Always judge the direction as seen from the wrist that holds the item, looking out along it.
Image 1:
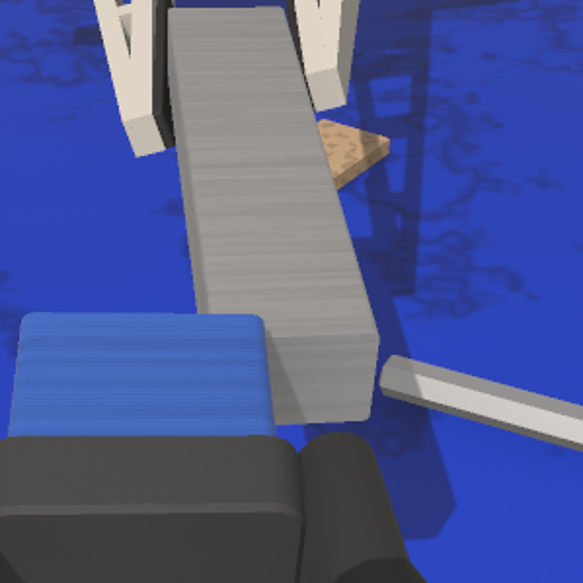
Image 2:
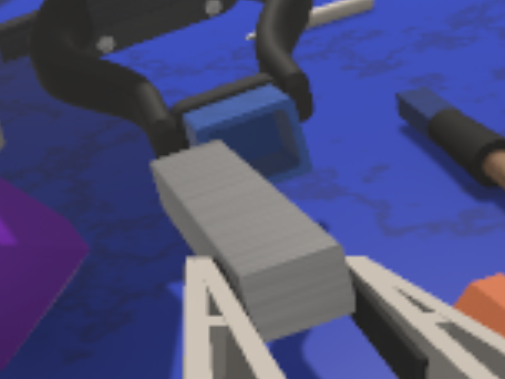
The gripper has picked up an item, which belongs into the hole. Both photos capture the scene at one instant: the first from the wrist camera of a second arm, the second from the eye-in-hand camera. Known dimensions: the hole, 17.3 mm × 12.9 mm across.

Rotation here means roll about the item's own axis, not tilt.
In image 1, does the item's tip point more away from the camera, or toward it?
Toward
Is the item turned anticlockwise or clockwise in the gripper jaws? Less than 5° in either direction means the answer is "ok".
Anticlockwise
